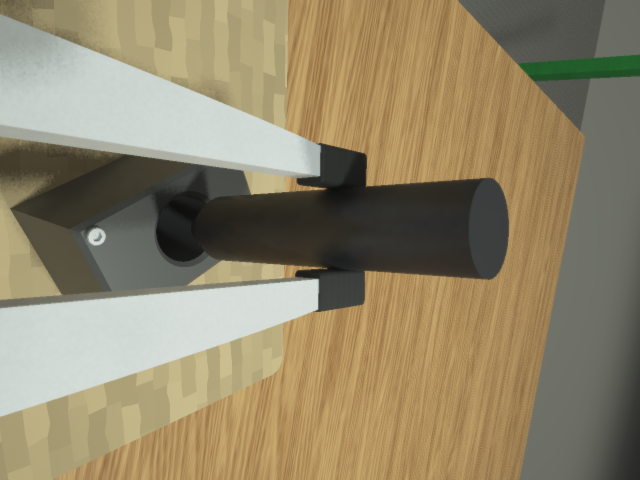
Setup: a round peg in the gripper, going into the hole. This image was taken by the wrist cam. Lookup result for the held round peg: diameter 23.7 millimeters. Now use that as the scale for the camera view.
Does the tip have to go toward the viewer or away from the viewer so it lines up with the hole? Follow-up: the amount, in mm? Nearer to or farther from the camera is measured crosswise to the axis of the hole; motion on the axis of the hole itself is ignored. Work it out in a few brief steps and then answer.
Tip at [201, 228], hole at [189, 229]
Gap along the axis ≈ 8.2 mm
Pushed straight in, it lands at [189, 225]
Its miss has a component of 1.0 px toward the viewer
Scale that way ≈ 2.11 px/mm
Offset = 1.0 / 2.11 = 0.5 mm
Final answer: away, 0.5 mm

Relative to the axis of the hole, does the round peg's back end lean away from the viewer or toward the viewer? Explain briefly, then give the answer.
If it were straight, the round peg would be seen about 37° from end-on
It's seen about 35° from end-on
Its back end leans 37 - 35 = 2° toward the viewer, so its tip points away from the viewer
Final answer: toward

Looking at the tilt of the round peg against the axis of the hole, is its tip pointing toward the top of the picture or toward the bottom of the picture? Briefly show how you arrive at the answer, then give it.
Tip at [201, 228]
50 mm back along its center line: [293, 228]
If it were straight, that would be at [294, 251]
The difference has a component of 21.5 px toward the top of the picture
At about 3.11 px/mm, that's 21.5 / 3.11 = 6.9 mm
Its back end leans asin(6.9 / 50) = 8° that way, so its tip points toward the bottom of the picture
Final answer: down

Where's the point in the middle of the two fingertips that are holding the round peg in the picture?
[352, 229]

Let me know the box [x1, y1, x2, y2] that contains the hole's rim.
[158, 195, 216, 262]

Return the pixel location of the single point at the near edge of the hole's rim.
[160, 222]

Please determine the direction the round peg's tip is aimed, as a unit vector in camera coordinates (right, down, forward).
[-0.75, -0.02, 0.66]

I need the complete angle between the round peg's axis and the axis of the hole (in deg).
8°
